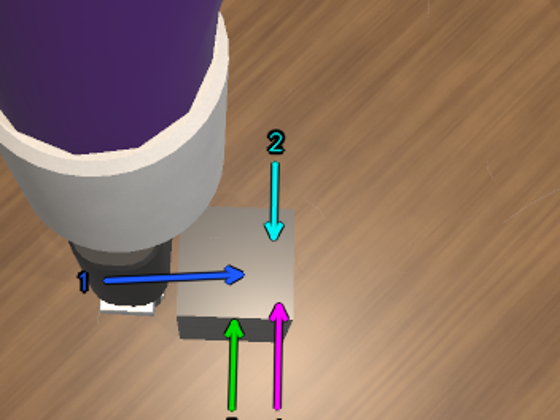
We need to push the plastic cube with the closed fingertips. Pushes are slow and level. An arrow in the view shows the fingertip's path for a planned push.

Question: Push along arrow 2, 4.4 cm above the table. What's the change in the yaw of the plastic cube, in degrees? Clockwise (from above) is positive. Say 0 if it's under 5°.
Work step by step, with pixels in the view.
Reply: The push goes from (275, 163) to (273, 237).
In the view, it goes mostly down.
The center of mass is at (234, 277). Projected to the push's height, it's at (235, 268).
The push's line passes right of the center of mass.
Pushing down, right of the center of mass, turns it clockwise.
Answer: 15
